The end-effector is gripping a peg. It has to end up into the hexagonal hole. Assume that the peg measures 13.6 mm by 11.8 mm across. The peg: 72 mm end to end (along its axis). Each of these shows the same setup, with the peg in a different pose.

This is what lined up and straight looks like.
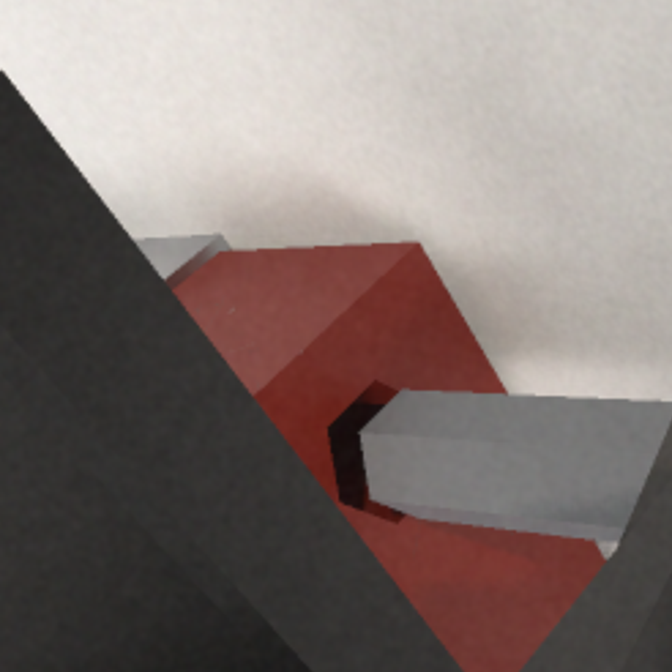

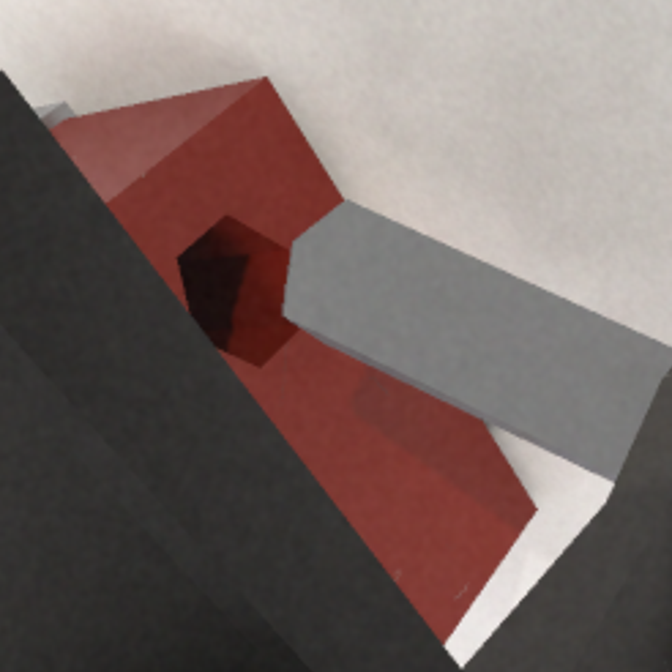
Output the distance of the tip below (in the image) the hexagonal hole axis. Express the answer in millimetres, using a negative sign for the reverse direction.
-1.4
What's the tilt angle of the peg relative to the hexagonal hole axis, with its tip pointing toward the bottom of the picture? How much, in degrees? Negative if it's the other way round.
-26
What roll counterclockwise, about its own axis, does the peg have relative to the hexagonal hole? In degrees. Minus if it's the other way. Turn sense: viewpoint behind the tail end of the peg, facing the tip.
-1
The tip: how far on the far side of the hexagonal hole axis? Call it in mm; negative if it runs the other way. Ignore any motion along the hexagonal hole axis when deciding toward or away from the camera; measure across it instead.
-5.9
